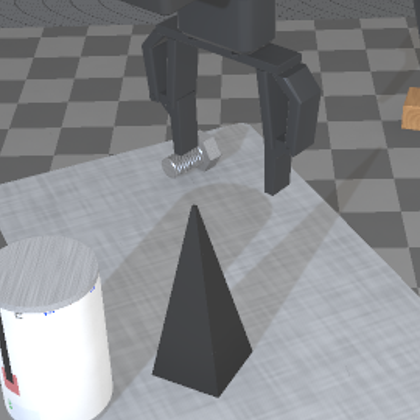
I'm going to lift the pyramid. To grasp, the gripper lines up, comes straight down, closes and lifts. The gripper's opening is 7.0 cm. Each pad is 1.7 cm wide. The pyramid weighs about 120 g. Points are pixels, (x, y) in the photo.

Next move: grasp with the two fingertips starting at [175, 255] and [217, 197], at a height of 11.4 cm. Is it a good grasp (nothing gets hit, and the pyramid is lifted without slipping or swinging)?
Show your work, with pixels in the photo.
Way in: clear.
The fingers overlap it by 2.0 cm from their tips.
Width at the pads: 1.1 cm
Once gripped, the pads press on it about 10° from head-on.
Weight: about 120 g
Center of mass: [200, 324], 0.0 cm horizontally from the middle of where it's gripped
The pads can hold that.
Answer: Yes.
